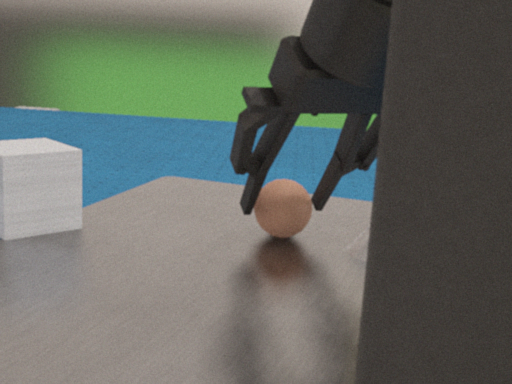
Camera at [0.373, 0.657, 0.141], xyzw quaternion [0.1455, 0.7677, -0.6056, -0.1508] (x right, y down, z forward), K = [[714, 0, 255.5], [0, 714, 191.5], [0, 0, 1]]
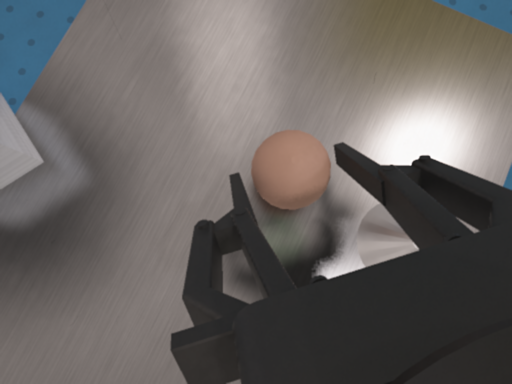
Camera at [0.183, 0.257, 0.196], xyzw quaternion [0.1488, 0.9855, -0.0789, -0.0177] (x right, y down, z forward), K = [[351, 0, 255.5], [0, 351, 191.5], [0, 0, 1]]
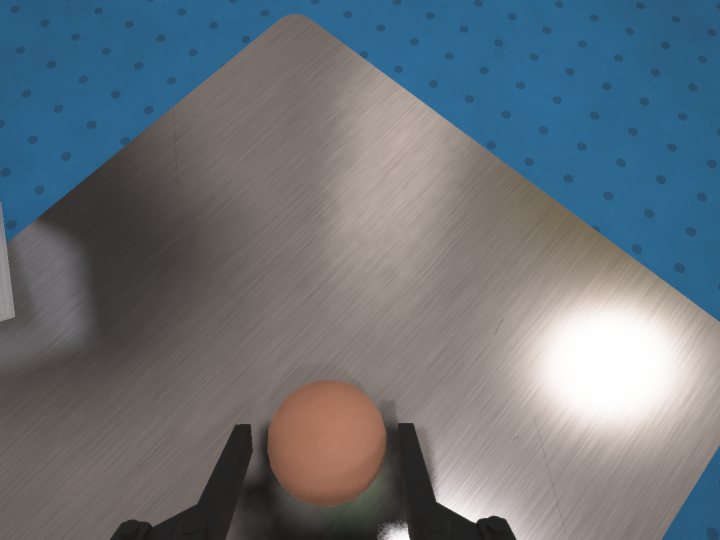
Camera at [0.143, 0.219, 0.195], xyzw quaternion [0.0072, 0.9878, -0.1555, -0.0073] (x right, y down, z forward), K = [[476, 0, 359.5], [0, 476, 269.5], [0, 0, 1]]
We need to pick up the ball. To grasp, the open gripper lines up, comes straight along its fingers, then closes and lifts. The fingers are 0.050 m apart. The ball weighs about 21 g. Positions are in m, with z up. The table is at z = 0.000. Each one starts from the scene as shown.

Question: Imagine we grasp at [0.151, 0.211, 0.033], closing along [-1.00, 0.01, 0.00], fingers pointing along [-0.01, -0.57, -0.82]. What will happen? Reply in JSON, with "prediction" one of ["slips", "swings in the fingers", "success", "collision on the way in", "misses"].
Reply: {"prediction": "slips"}

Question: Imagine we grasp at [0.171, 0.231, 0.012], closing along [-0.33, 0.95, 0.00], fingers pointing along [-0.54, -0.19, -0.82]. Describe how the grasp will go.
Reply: A finger catches its edge, and pushes it aside.

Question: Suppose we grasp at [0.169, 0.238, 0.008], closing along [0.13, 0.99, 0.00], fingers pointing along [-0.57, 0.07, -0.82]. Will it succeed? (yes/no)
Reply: no

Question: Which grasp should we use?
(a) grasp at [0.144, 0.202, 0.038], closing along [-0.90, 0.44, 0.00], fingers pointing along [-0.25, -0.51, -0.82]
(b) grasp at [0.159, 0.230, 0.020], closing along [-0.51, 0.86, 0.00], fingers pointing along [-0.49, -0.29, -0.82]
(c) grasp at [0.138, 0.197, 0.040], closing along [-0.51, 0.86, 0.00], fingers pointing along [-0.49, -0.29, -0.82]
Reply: (b)

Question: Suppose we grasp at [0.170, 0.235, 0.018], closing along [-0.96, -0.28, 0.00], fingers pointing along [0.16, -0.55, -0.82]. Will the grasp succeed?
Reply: No

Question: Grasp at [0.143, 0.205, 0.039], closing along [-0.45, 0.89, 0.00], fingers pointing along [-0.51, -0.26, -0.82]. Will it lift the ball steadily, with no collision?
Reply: No

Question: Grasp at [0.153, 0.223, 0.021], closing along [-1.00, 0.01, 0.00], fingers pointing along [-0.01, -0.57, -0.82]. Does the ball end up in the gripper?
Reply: Yes.

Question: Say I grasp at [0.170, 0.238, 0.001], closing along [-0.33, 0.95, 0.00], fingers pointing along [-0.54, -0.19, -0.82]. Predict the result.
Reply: A finger hits the table on the way in.

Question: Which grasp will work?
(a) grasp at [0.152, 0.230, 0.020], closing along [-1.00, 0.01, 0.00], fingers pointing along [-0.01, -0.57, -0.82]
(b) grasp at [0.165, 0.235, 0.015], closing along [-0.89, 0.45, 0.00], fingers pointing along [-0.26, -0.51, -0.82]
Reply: (a)
